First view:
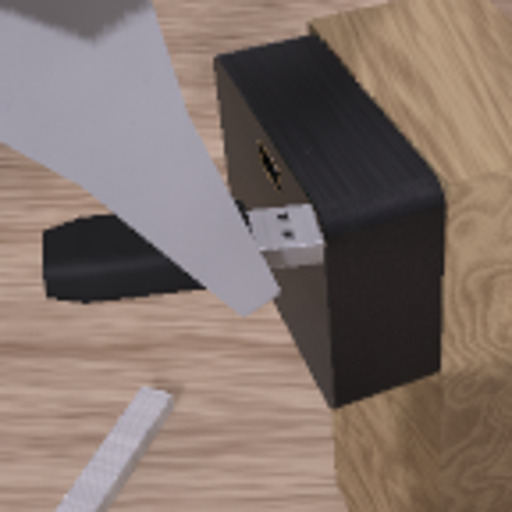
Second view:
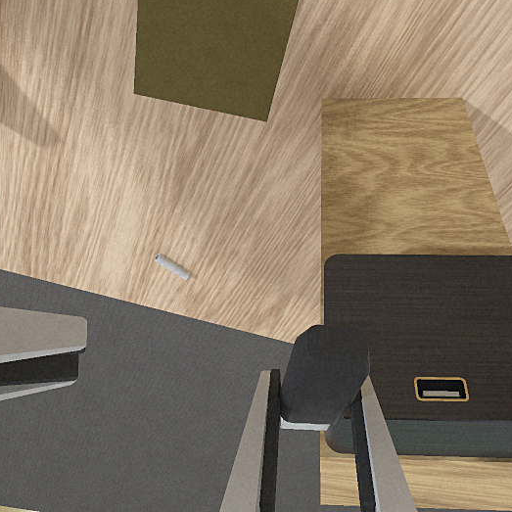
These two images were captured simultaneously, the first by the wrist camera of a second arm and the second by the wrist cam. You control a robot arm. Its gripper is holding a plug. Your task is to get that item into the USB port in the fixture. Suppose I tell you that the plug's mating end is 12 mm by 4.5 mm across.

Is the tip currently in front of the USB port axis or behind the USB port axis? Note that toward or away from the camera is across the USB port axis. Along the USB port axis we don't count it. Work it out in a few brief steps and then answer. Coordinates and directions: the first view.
The first view: tip at (317, 232), USB port at (270, 166)
The second view: tip at (303, 420), USB port at (441, 389)
Let g be the gap along the axis, d the offset away from the first view's camera, and s the offset downward in the first view
s ≈ 14.6 mm
In the first view it looks -5.2 mm out along the axis: 0.97 g + 0.22 d - 0.01 s = -5.2
In the second view it looks -21.1 mm out along the axis: 0.46 g + 0.8 d + 0.4 s = -21.1
Solving: g = 2.8 mm, d = -35.3 mm
Answer: in front
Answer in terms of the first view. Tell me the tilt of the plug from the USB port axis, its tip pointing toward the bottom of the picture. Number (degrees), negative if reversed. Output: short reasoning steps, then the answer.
Tip at (317, 232)
30 mm back along its center line: (143, 252)
If it were straight, that would be at (149, 281)
The difference has a component of 28.7 px toward the top of the picture
At about 6.0 px/mm, that's 28.7 / 6.0 = 4.8 mm
Its rear end leans asin(4.8 / 30) = 9° that way, so its tip points toward the bottom of the picture
Answer: 9
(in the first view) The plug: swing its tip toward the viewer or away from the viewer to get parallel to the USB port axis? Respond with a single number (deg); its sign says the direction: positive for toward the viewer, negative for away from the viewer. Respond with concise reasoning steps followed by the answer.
If it were straight, the plug would be seen about 75° from end-on
It's seen about 80° from end-on
Its rear end leans 80 - 75 = 5° away from the viewer, so its tip points toward the viewer
Answer: -5
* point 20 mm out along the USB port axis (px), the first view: (177, 190)
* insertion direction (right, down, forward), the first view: [0.92, -0.25, 0.32]
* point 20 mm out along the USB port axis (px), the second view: (453, 352)
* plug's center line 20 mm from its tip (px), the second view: (316, 391)
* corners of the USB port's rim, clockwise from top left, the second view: (416, 379), (463, 380), (466, 399), (418, 398)
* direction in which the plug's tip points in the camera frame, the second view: [-0.13, 0.68, 0.72]
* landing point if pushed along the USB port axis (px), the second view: (304, 425)
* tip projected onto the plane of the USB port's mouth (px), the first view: (333, 228)
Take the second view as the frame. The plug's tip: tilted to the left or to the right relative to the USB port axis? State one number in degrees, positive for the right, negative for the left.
-10
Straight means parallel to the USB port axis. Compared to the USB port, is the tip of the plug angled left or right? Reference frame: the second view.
Left.
